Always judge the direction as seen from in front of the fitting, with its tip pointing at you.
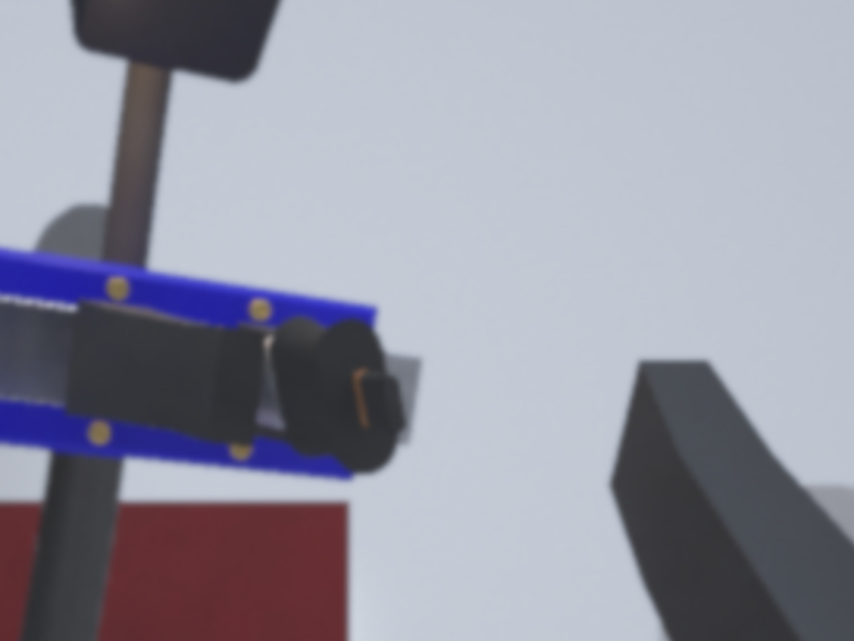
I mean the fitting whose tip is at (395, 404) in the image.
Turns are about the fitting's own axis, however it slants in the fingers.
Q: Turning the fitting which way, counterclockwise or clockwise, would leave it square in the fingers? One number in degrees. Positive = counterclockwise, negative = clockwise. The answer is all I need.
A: -20
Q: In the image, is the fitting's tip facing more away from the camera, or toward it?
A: toward
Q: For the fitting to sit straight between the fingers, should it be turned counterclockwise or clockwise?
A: clockwise
